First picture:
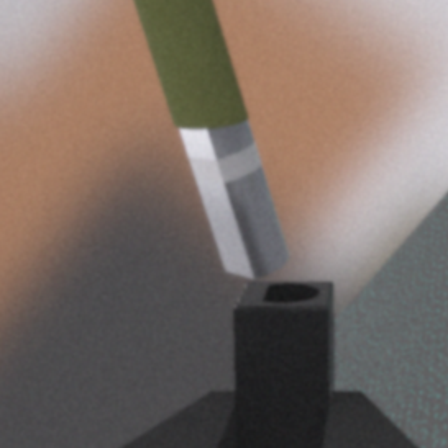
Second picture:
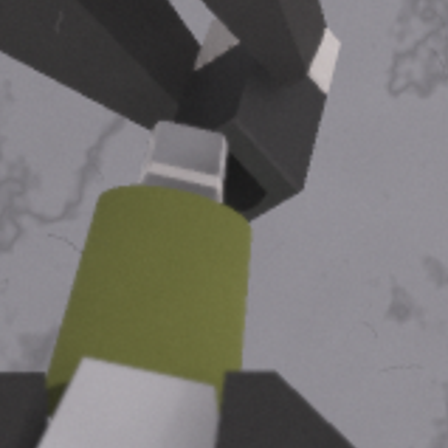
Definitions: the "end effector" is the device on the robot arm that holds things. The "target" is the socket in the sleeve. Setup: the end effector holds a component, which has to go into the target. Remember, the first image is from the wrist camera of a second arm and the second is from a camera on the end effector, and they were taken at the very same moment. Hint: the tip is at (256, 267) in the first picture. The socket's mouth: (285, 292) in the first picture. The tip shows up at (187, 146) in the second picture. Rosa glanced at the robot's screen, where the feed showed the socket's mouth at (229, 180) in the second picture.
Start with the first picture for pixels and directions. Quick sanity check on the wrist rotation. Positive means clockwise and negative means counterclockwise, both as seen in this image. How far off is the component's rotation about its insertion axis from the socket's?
-38°
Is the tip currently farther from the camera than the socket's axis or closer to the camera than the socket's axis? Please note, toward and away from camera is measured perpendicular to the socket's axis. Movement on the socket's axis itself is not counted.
Closer
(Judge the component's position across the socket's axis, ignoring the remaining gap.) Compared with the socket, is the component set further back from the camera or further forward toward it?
Further forward
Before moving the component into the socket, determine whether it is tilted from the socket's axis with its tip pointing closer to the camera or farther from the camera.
Farther
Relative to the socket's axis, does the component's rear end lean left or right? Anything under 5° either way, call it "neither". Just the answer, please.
Left
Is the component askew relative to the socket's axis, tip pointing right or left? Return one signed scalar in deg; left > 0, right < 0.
-15
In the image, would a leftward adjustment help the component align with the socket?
No
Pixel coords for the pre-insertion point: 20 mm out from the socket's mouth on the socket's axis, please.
(283, 141)
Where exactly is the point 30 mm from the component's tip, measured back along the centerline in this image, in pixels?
(181, 31)
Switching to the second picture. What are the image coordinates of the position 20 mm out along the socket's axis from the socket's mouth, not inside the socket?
(193, 293)
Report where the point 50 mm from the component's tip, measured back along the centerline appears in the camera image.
(147, 369)
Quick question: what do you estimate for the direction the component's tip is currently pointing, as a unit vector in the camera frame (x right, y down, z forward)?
[0.01, -0.24, 0.97]
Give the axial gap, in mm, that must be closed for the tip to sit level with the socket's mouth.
5.7 mm
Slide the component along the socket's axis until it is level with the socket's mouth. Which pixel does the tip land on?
(198, 117)
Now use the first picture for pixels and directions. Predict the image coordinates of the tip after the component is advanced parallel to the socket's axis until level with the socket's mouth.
(257, 313)
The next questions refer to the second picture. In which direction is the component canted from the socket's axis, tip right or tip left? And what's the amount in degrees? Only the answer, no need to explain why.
Left, 4°
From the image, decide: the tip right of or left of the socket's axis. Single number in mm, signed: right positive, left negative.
-5.5
